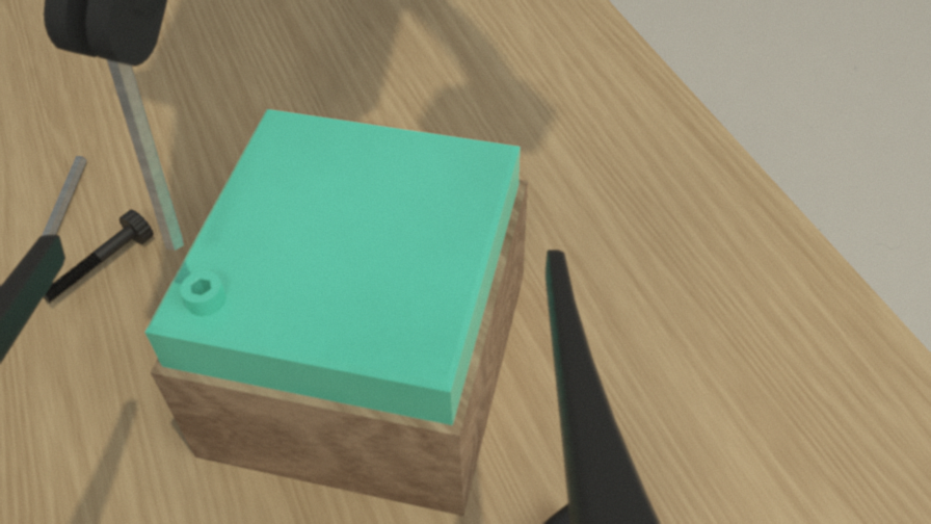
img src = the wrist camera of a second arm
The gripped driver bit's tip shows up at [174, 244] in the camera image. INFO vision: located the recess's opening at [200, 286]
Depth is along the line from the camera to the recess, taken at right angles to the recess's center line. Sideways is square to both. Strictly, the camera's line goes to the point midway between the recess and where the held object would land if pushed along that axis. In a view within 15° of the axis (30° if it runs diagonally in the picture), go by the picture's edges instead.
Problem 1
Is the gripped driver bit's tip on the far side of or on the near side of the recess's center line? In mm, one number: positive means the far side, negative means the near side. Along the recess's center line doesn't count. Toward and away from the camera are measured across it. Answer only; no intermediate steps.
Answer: 2.9

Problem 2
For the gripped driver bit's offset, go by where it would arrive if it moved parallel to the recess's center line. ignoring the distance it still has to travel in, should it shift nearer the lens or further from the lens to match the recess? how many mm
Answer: nearer the lens, 2.9 mm

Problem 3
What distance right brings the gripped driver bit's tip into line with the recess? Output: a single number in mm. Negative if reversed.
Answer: 1.5

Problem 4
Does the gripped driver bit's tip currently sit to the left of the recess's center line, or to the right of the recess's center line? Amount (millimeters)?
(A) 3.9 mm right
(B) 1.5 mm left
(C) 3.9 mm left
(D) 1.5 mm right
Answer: B

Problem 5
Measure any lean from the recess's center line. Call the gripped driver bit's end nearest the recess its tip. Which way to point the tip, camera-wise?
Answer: Away from the camera.

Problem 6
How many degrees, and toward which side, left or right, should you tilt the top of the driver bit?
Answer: 4 degrees, left

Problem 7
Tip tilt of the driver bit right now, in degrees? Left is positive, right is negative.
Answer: +4°
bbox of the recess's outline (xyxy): [190, 278, 210, 294]
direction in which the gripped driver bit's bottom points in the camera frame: [0.01, 0.72, 0.70]
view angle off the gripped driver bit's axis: 50 degrees
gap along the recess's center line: 10.3 mm
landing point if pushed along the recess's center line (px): [188, 278]
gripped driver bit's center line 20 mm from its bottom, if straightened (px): [143, 168]
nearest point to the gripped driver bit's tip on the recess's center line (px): [187, 252]
